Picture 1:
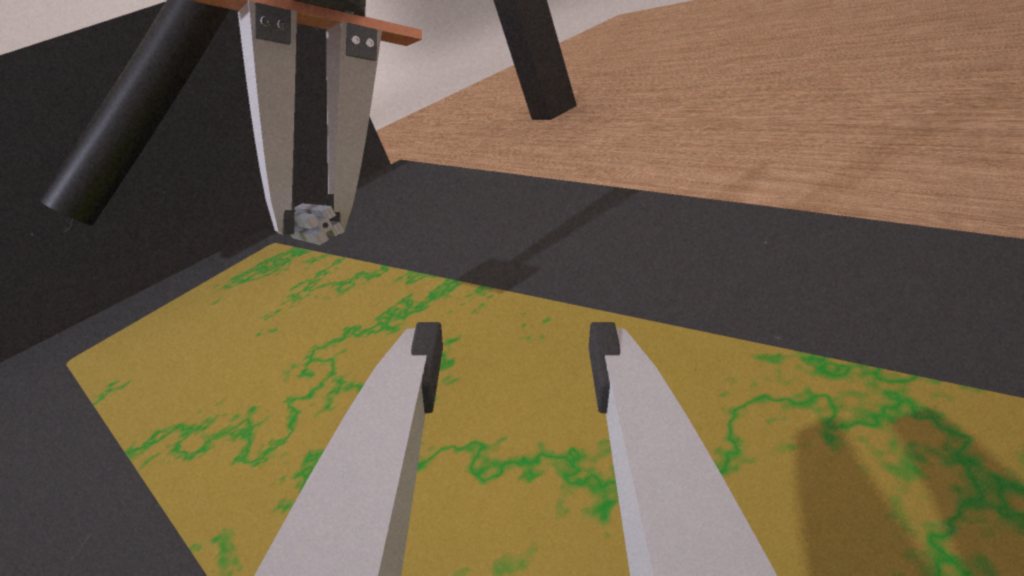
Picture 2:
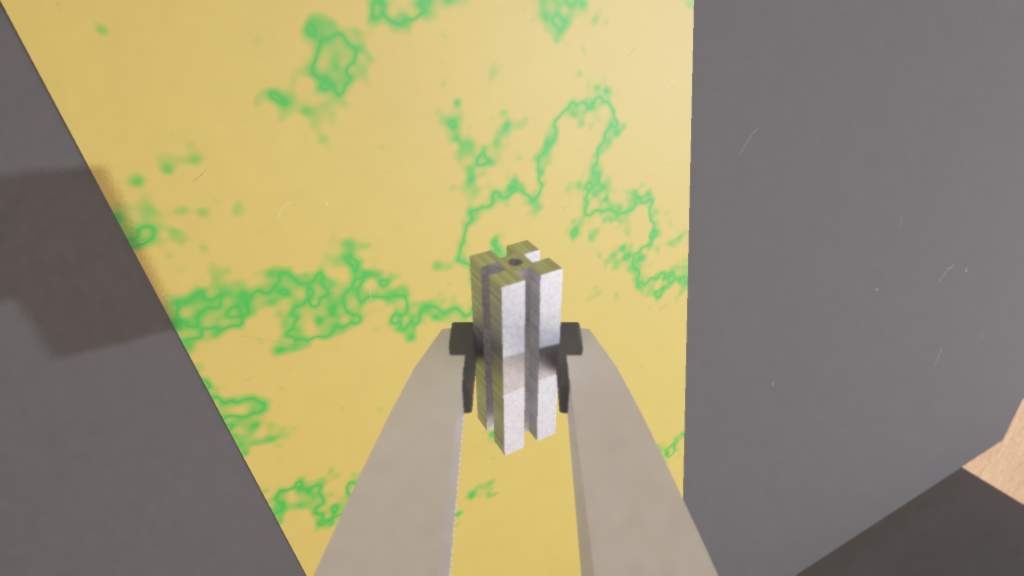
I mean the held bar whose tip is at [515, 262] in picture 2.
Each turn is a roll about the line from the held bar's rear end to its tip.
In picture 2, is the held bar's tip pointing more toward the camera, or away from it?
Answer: Toward
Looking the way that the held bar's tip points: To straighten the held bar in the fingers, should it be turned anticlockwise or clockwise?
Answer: Anticlockwise
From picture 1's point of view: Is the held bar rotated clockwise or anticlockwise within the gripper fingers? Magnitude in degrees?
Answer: Anticlockwise, 30 degrees
